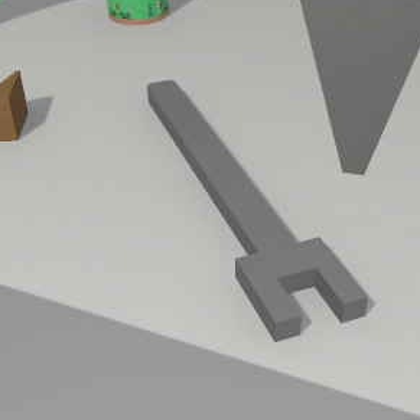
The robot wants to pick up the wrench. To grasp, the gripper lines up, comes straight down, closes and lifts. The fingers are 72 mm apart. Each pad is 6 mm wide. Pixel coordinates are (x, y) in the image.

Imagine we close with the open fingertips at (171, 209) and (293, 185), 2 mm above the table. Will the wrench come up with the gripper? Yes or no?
Yes
